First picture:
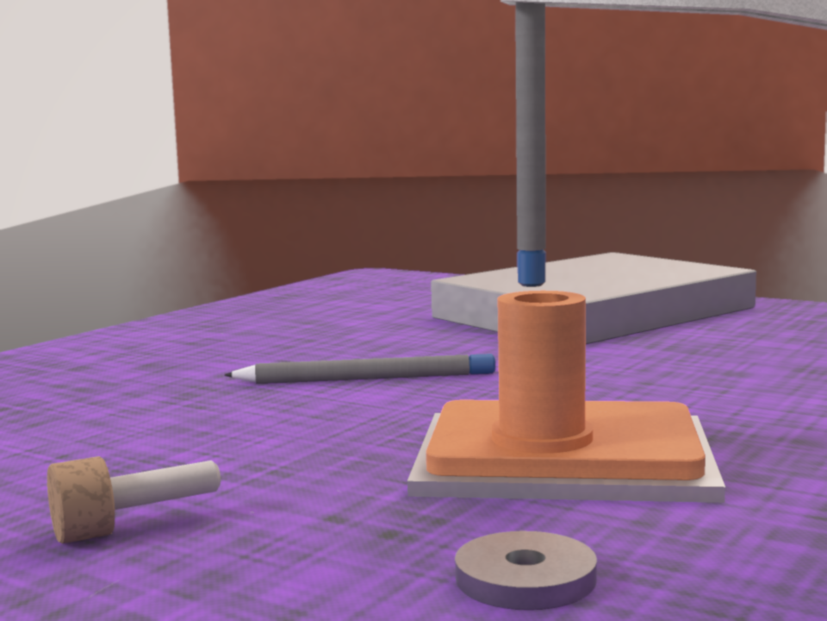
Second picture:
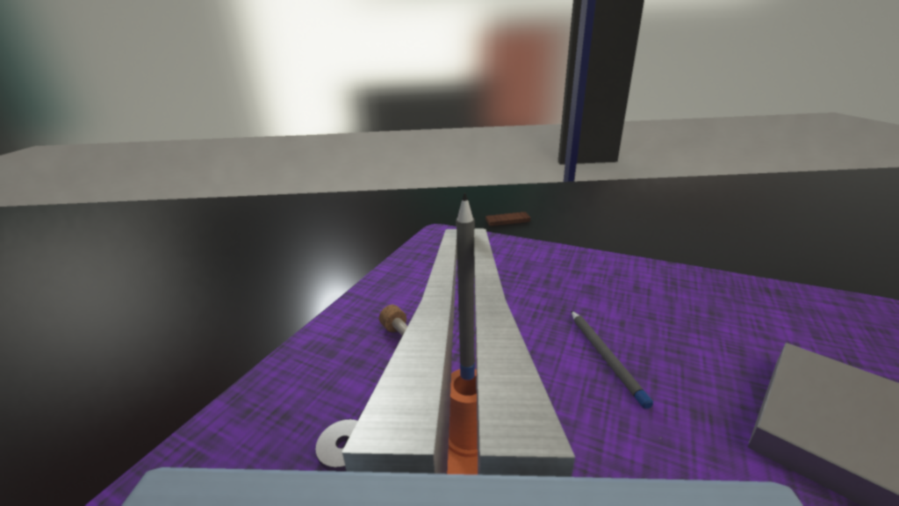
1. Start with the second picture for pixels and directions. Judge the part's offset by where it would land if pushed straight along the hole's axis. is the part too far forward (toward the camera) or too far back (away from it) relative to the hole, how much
too far back, 2 mm
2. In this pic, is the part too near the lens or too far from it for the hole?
Too far
